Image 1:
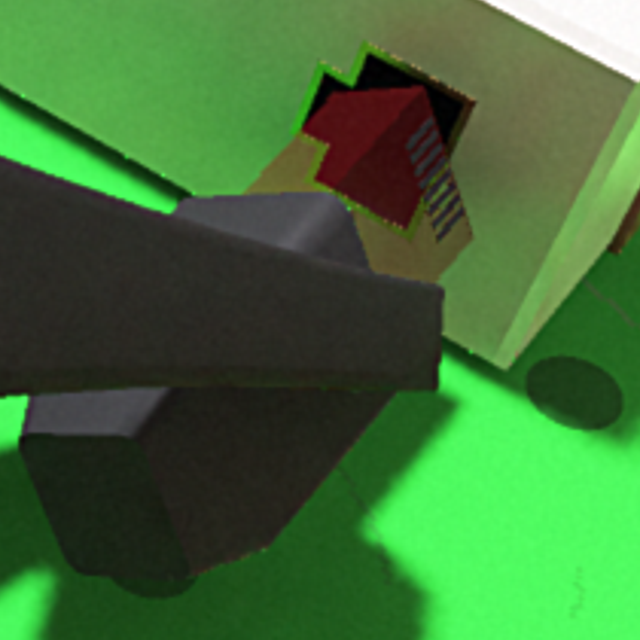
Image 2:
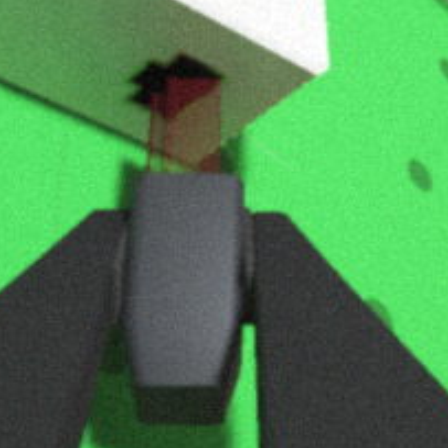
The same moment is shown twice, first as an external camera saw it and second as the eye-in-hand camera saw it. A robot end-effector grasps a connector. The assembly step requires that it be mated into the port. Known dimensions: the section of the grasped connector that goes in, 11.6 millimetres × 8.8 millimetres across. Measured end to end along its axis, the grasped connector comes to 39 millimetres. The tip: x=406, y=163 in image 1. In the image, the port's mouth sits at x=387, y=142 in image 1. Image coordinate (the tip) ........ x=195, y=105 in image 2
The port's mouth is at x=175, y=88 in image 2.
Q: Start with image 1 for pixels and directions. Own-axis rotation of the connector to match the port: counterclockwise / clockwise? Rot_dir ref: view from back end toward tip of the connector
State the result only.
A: Clockwise
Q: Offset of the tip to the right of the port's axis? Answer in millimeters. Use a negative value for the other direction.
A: 1.8
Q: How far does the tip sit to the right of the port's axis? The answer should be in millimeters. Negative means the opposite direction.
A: 1.8
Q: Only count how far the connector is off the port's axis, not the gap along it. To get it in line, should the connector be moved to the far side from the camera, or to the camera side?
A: To the far side from the camera, 2.0 mm.
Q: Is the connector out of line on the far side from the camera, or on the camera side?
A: On the camera side, 2.0 mm.
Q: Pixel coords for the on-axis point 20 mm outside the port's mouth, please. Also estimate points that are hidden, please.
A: x=239, y=308
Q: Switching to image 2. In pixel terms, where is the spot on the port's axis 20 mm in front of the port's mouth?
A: x=166, y=221
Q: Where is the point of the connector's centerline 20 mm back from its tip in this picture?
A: x=188, y=242
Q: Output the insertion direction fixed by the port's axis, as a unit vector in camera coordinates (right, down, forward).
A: [0.00, -0.72, 0.70]
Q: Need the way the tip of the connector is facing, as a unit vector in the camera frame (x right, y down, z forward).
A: [0.00, -0.72, 0.70]
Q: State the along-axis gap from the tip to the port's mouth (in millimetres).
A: 2.6
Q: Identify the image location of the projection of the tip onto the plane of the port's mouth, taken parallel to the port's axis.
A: x=196, y=89
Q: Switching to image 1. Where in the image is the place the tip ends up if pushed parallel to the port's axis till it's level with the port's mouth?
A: x=424, y=142
